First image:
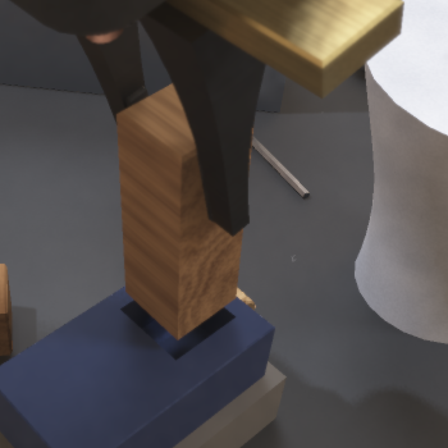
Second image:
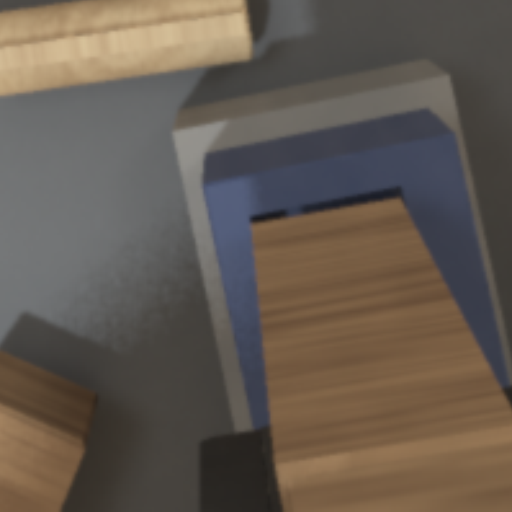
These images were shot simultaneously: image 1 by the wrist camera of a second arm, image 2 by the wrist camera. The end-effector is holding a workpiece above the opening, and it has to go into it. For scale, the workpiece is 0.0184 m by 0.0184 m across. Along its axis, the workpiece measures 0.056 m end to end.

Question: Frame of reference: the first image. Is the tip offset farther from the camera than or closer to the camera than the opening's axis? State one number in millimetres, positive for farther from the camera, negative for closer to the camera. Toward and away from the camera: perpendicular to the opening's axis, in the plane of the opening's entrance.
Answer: 1.2
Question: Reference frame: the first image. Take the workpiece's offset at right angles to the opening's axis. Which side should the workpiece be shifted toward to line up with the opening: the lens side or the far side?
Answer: the lens side
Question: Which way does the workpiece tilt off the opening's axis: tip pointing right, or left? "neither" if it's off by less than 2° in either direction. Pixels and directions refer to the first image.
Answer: Right
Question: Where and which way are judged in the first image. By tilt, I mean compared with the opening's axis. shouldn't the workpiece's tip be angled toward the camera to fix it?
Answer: yes
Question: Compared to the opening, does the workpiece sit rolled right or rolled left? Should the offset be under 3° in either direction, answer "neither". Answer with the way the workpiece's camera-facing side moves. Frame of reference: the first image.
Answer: neither
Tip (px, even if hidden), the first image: (180, 297)
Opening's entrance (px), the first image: (177, 313)
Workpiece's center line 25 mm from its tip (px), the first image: (182, 225)
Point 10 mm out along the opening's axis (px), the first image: (180, 285)
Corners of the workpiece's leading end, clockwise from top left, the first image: (130, 294), (183, 258), (231, 299), (177, 338)
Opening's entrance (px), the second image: (341, 278)
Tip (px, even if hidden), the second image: (338, 282)
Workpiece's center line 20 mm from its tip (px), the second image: (359, 355)
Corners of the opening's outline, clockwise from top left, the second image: (248, 216), (401, 185), (435, 340), (281, 370)
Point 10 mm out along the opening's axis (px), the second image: (349, 304)
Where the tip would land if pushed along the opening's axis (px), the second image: (335, 271)
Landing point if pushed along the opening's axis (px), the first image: (179, 309)
